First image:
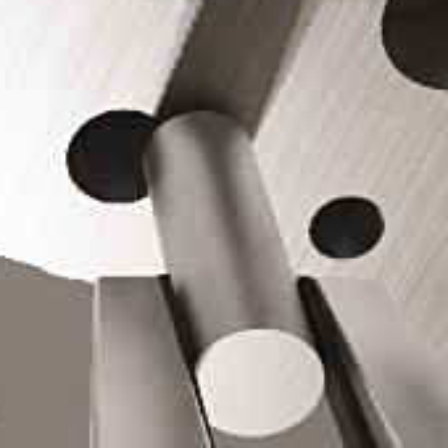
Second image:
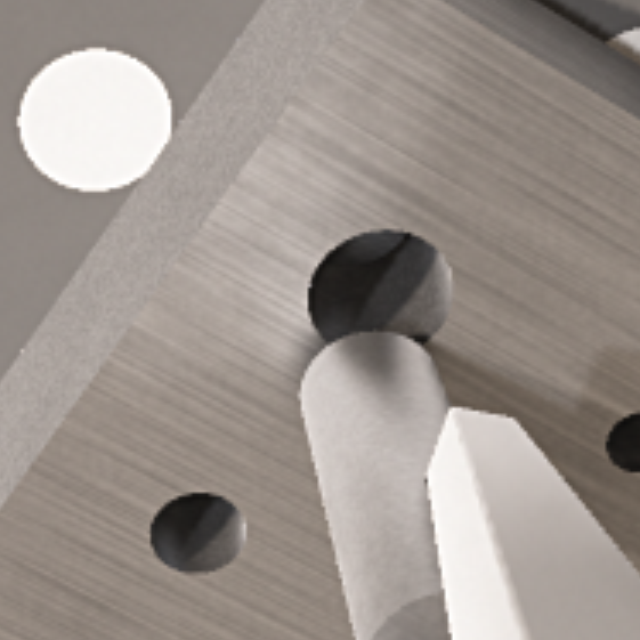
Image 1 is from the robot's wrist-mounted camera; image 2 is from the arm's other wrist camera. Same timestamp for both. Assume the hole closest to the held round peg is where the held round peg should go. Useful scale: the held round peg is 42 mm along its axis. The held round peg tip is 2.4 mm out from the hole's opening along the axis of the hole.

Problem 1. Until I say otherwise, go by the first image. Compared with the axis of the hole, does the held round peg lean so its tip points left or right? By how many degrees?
right, 2°

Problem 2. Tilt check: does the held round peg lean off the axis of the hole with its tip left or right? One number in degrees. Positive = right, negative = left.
+2
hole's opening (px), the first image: (120, 157)
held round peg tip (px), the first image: (198, 158)
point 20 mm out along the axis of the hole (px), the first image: (142, 247)
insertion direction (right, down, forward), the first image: [0.00, -0.43, 0.90]
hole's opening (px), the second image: (380, 295)
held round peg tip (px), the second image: (370, 393)
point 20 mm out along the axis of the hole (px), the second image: (419, 407)
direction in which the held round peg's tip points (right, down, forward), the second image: [0.01, -0.41, 0.91]
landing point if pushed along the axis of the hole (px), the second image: (366, 380)
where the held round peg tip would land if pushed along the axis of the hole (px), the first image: (194, 148)

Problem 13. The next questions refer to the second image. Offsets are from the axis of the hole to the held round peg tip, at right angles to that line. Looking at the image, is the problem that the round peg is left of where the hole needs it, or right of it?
It's left of it.

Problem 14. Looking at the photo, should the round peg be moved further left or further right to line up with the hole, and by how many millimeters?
Further right, 4 mm
